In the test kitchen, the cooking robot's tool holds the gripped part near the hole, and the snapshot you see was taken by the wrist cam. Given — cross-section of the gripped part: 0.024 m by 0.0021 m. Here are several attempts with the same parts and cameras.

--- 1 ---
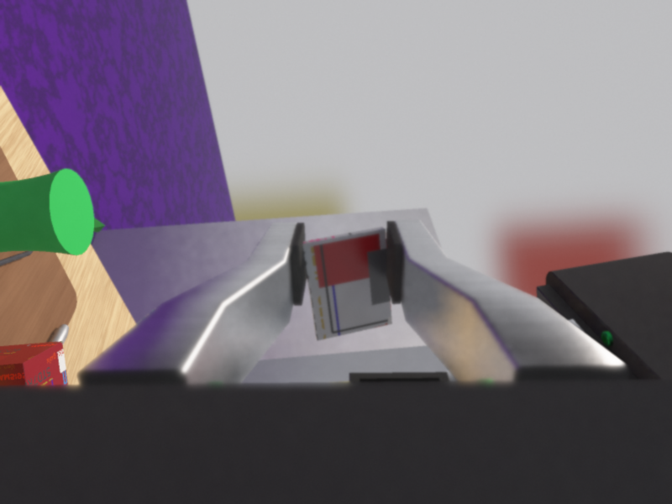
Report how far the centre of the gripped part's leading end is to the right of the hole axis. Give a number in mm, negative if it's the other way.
-14.0

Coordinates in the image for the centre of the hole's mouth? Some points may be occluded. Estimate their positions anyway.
(399, 380)

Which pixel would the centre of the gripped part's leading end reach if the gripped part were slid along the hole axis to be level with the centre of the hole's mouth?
(354, 366)

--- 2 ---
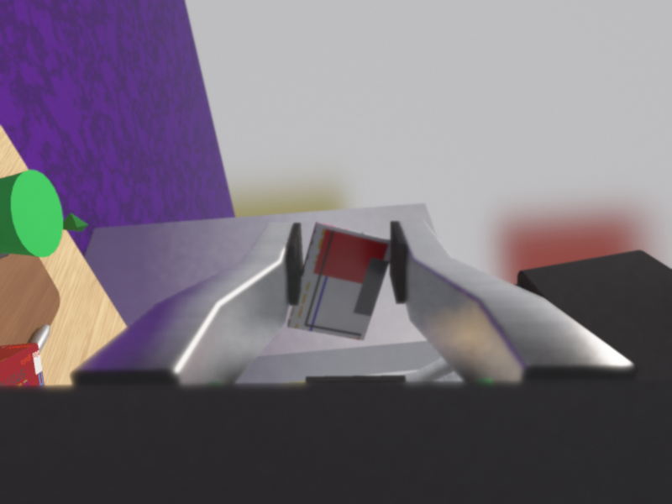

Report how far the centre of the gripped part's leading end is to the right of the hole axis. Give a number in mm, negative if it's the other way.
-8.5

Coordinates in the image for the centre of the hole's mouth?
(355, 384)

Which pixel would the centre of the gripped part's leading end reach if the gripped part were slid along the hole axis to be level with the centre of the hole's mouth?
(327, 373)

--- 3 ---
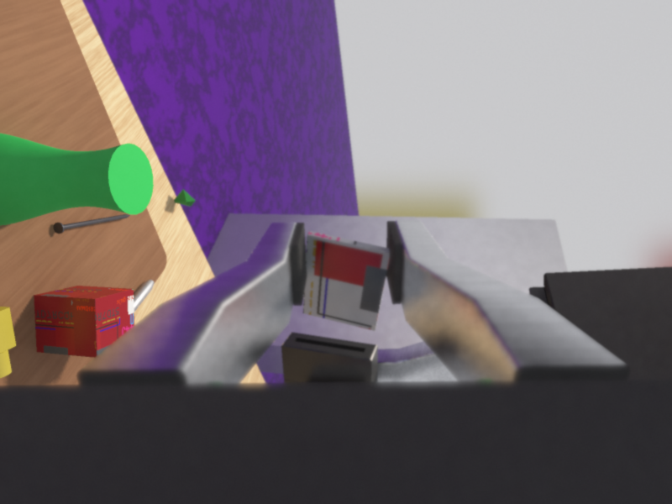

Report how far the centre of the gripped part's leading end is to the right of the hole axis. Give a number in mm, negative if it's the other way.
3.6

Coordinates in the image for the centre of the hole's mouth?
(329, 344)

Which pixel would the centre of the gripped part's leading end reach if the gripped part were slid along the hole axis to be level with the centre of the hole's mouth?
(339, 344)

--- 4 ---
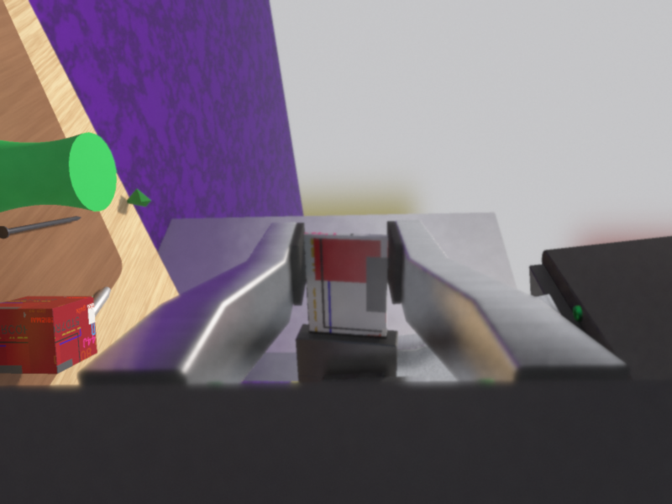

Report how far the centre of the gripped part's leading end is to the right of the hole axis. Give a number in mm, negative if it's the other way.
0.0

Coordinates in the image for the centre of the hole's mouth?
(347, 333)

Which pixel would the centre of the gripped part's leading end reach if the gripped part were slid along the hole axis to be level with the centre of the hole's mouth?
(347, 333)
